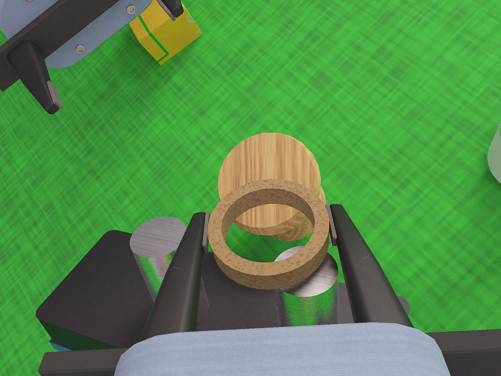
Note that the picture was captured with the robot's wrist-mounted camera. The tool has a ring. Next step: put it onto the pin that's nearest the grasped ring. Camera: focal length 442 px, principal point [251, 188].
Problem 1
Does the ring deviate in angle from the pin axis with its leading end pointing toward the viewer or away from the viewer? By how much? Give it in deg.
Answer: away, 8°
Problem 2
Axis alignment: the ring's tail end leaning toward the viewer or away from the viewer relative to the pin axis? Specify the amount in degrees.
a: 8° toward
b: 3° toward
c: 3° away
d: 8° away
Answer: a
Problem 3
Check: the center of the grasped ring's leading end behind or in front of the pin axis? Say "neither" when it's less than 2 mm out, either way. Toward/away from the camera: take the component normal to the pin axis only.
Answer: behind
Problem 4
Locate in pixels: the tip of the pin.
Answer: [304, 269]
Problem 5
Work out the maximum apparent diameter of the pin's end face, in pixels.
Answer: 66 px
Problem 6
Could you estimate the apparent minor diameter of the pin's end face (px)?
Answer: 51 px
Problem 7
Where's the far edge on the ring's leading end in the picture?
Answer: [266, 194]
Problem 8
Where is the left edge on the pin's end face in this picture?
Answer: [271, 272]
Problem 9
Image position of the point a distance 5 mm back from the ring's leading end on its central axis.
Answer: [268, 229]
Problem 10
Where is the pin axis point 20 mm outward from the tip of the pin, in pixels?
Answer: [301, 228]
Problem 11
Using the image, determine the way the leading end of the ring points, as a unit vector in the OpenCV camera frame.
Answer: [0.13, 0.68, 0.72]
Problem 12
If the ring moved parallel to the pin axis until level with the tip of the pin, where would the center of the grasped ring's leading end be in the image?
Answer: [271, 249]
